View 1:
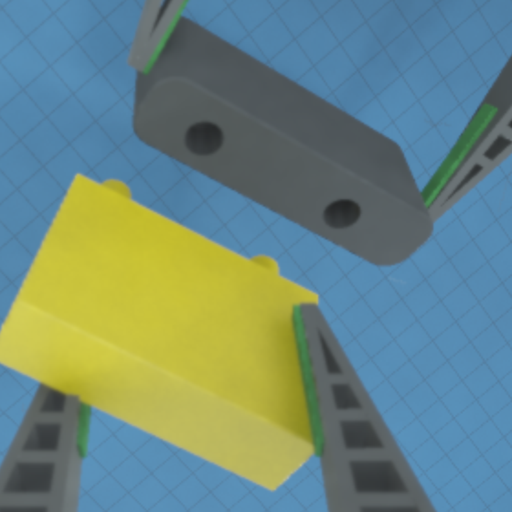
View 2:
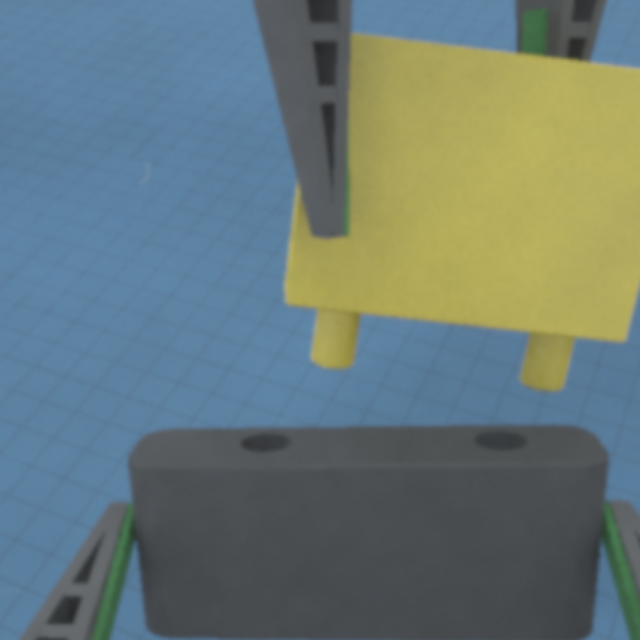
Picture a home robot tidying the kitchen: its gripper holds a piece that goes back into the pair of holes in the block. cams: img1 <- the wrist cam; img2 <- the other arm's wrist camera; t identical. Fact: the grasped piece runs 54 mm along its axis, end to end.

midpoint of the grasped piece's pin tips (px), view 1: [189, 230]
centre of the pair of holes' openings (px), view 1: [275, 177]
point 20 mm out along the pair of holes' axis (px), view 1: [285, 233]
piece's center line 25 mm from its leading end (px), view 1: [174, 298]
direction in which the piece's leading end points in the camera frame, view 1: [0.19, -0.58, 0.79]
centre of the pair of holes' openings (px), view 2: [382, 441]
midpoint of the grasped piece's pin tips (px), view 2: [436, 375]
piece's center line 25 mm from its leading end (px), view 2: [462, 236]
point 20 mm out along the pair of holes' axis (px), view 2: [381, 322]
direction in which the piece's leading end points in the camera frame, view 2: [-0.11, 0.93, 0.36]
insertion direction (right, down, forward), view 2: [0.04, 0.93, 0.35]
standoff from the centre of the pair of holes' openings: 5 mm
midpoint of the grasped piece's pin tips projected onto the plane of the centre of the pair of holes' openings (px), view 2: [436, 403]
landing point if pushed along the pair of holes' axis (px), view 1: [188, 216]
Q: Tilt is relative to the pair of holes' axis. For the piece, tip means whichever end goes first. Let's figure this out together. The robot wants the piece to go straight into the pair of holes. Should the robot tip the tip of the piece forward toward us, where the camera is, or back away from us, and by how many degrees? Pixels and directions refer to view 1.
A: Forward toward us, 5.5 degrees.
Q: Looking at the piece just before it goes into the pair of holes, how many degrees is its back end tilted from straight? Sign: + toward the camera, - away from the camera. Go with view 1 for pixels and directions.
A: +5.5°
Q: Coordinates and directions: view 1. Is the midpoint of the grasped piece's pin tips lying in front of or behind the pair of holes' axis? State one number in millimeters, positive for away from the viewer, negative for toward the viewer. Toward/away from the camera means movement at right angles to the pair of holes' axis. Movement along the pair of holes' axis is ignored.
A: 8
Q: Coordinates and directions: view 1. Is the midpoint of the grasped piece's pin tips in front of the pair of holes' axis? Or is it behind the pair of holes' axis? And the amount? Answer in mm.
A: 8 mm behind
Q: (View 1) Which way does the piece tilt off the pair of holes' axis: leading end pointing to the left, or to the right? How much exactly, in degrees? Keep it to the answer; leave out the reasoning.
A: 7.1 degrees right
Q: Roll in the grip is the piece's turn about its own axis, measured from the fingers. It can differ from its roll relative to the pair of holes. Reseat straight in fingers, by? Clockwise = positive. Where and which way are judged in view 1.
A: -29.7°
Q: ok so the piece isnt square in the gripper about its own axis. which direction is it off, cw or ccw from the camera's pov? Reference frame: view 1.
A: cw
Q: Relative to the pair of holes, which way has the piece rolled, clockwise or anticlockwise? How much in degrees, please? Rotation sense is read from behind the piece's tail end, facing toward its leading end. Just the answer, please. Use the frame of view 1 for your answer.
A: 5.5 degrees anticlockwise
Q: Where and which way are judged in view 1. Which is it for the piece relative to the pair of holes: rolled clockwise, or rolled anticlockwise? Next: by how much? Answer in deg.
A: 5.5 degrees anticlockwise
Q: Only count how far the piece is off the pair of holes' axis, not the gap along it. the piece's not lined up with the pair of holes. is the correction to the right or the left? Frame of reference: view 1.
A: to the right
